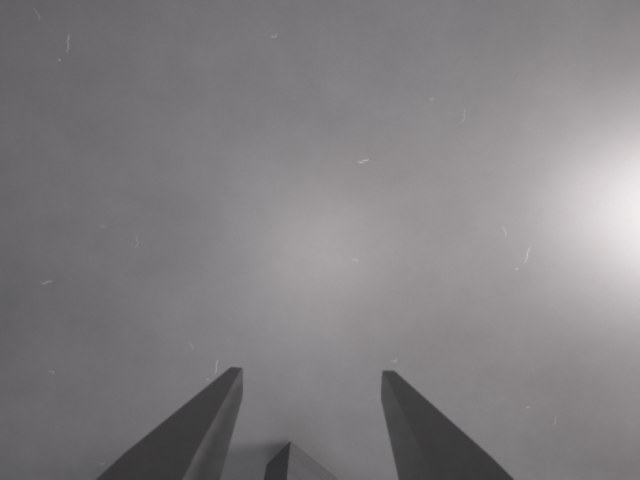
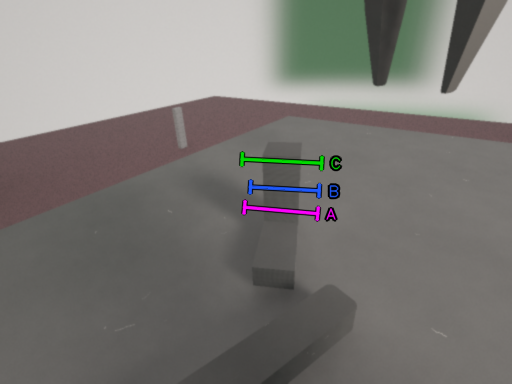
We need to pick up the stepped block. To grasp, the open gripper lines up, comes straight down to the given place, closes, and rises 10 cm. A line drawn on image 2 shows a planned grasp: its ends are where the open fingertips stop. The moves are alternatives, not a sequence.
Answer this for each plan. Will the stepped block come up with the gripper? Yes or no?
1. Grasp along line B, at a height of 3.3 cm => Yes
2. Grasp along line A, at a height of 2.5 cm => Yes
